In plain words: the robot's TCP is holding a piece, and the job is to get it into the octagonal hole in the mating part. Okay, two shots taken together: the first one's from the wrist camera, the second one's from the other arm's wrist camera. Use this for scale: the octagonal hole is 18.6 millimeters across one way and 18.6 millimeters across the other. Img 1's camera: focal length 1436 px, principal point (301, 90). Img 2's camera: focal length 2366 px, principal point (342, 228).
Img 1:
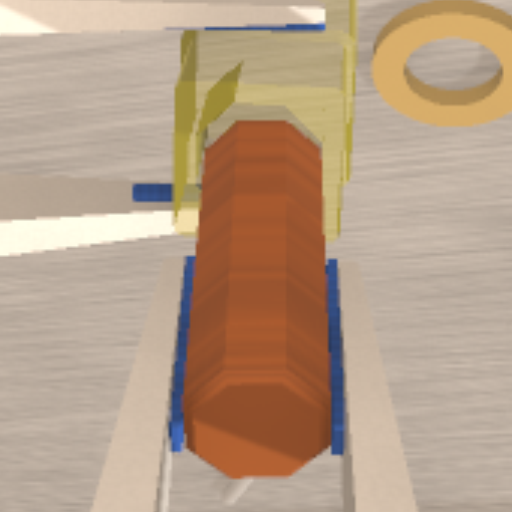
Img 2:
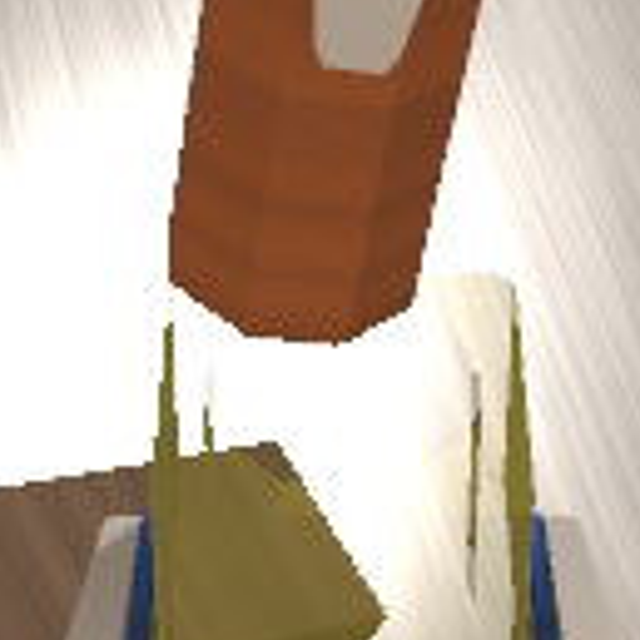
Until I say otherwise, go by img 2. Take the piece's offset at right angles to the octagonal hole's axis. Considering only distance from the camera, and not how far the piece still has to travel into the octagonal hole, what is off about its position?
It is too far from the camera
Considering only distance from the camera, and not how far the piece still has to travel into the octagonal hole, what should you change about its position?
Move it closer to the camera
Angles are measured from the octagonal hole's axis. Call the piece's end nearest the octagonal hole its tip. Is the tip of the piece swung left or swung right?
It's swung left.
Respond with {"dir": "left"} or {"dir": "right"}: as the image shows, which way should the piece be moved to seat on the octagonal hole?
{"dir": "right"}
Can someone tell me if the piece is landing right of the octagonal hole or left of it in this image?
It's landing left of it.
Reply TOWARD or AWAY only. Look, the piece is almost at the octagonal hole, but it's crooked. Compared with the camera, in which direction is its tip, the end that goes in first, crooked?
TOWARD
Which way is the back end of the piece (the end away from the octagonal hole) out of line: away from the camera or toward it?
Away from the camera
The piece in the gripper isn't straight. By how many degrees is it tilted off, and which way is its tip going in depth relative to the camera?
2.8°, tip toward the camera
